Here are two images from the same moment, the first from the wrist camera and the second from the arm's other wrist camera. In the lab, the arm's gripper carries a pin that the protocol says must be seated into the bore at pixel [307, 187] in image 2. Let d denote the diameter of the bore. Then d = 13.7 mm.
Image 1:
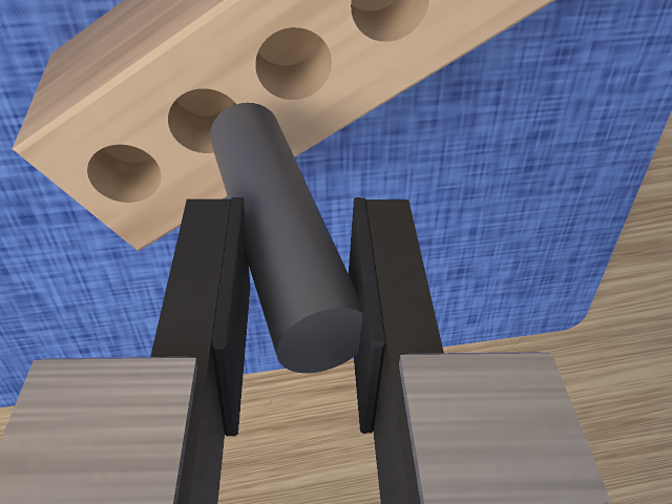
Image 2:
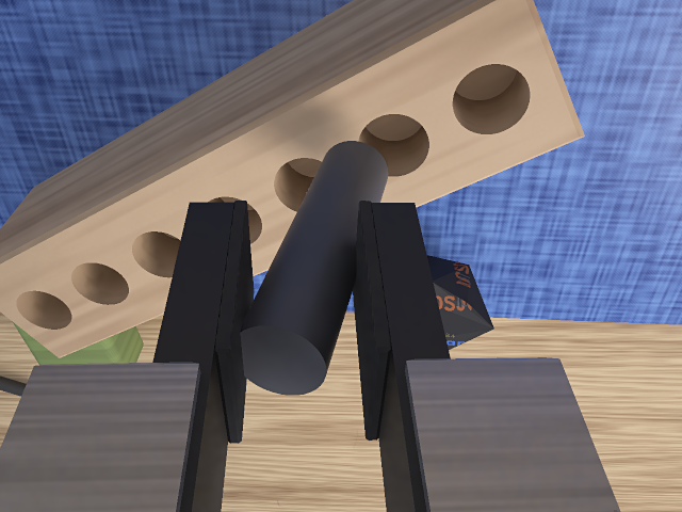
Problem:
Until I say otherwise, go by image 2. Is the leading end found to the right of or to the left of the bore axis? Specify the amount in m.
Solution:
Right, 0.0087 m
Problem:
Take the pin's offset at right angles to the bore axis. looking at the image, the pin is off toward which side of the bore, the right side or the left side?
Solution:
the right side
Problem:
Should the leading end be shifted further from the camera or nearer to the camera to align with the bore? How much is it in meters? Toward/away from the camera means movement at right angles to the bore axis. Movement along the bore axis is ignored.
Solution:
Further, 0.0100 m
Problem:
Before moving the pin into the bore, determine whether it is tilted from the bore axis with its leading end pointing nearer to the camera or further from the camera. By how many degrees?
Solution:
Further, 1°
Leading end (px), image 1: (245, 133)
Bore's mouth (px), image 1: (293, 65)
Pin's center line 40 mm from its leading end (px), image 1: (307, 295)
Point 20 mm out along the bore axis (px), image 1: (308, 123)
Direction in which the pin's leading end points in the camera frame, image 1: [-0.31, -0.67, 0.67]
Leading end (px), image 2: (354, 171)
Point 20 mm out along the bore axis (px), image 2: (295, 249)
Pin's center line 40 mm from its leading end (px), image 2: (295, 318)
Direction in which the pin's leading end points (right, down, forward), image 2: [0.22, -0.60, 0.77]
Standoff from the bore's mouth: 0.0073 m
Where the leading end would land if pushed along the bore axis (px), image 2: (356, 151)
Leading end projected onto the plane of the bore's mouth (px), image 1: (243, 113)
